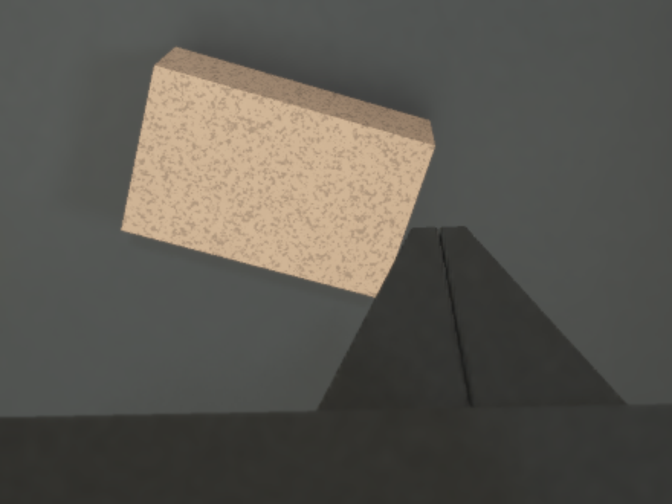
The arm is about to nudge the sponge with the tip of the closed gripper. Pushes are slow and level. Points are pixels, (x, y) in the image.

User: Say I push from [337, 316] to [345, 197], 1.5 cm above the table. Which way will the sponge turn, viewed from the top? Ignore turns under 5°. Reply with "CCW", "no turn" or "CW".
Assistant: CCW
